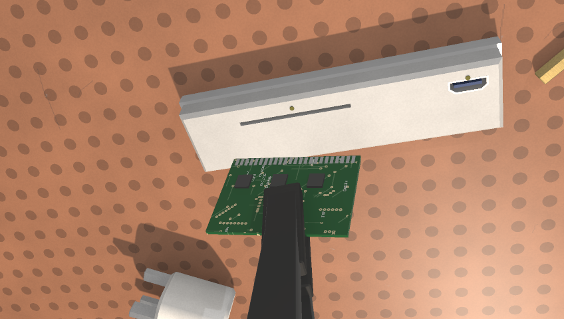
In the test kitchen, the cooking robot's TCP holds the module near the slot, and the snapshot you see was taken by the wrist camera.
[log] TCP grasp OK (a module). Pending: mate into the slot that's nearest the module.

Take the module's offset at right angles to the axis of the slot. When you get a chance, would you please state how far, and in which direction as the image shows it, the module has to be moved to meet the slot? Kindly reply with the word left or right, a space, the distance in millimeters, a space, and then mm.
left 2.7 mm
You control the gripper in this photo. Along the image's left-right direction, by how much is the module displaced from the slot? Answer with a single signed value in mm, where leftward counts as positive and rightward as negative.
-2.7 mm
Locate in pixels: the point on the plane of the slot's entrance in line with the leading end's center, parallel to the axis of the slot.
(301, 104)
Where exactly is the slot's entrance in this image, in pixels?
(294, 115)
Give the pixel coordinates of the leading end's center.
(295, 158)
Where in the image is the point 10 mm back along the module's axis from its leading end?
(289, 177)
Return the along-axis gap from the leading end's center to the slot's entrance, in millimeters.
37.6
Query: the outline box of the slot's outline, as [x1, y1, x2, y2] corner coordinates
[240, 103, 350, 125]
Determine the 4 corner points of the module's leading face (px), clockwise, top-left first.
(235, 158), (359, 155), (359, 158), (236, 161)
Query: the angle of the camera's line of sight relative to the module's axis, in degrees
47.0
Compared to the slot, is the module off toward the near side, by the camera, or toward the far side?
Toward the near side, 6.2 mm.
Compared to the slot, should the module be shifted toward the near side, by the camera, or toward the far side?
Toward the far side, 6.2 mm.
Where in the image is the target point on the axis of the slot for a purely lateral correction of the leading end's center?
(286, 169)
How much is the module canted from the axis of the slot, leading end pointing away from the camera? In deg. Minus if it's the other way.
-7.6
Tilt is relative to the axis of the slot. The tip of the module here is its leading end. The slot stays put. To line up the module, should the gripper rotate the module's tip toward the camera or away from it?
Rotate the tip 7.6° away from the camera.
